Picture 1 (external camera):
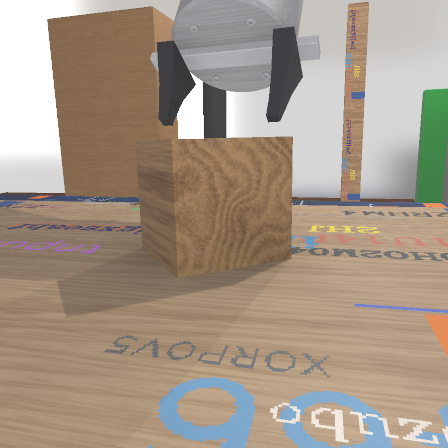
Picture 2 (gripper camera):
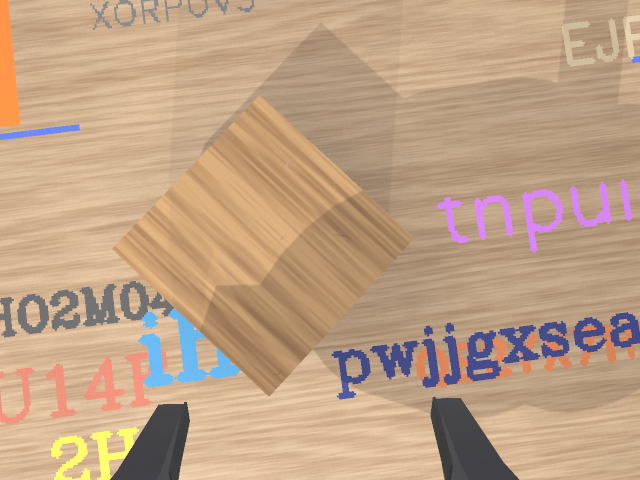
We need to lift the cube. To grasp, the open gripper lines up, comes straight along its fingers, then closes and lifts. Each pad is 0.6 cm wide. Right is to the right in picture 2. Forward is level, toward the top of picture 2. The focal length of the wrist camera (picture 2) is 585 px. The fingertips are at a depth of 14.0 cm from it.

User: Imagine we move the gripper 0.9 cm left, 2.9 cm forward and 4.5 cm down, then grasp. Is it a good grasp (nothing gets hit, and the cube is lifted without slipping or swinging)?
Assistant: No

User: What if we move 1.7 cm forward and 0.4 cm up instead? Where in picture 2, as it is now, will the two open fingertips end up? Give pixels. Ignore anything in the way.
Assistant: [186, 342] and [433, 337]

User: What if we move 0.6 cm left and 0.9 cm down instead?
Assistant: [170, 403] and [399, 398]

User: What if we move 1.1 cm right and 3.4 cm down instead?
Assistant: [249, 384] and [444, 380]

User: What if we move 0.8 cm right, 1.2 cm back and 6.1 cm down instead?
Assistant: [248, 406] and [418, 402]

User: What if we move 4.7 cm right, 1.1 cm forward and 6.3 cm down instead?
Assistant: [363, 337] and [528, 334]

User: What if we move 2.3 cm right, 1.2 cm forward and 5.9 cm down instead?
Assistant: [292, 334] and [461, 331]

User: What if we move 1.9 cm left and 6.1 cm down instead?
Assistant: [169, 370] and [339, 367]
